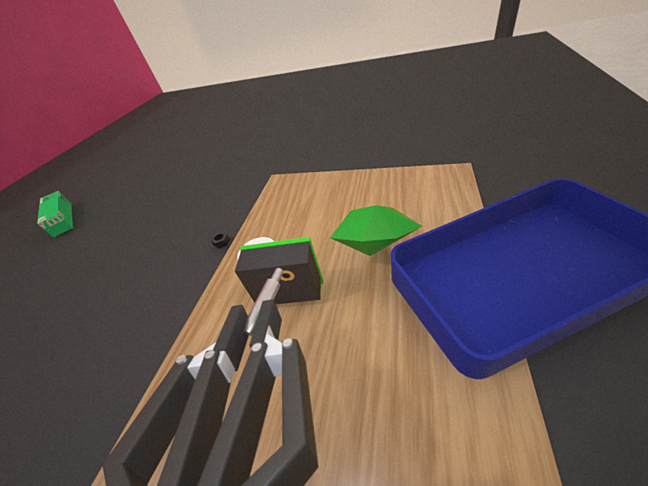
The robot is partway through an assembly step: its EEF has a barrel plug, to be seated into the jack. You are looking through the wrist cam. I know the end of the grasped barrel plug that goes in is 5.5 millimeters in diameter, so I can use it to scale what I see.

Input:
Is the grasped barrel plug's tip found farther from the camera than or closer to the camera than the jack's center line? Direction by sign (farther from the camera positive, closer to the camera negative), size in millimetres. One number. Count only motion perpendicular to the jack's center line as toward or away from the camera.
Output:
-10.1

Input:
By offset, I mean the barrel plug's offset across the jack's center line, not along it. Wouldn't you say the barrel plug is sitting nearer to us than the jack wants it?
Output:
Yes

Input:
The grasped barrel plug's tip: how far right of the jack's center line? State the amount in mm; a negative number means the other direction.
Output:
-4.7

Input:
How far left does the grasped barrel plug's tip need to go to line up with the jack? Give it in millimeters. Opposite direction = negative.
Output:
-4.7

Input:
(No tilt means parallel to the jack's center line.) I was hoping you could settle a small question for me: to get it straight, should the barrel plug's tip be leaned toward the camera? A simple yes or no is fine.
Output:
No

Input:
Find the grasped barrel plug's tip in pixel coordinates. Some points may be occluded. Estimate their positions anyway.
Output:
[280, 269]

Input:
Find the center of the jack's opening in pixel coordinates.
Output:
[286, 275]

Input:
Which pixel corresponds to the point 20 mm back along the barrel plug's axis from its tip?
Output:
[267, 294]

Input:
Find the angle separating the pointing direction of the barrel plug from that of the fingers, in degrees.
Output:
27

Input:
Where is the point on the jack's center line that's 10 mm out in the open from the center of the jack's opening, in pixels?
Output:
[284, 287]

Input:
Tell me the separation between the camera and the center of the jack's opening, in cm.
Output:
20.5 cm

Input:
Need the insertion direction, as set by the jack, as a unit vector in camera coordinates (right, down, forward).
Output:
[0.01, -0.70, 0.71]

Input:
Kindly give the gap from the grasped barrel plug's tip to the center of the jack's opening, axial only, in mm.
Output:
3.5

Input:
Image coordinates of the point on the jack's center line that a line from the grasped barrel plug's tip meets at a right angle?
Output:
[285, 279]

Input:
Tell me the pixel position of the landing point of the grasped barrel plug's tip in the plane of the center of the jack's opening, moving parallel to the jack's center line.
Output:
[280, 265]

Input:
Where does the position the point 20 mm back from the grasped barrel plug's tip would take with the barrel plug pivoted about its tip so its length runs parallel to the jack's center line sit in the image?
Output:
[276, 294]

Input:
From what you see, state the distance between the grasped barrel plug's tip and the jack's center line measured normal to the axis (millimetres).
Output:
11.1
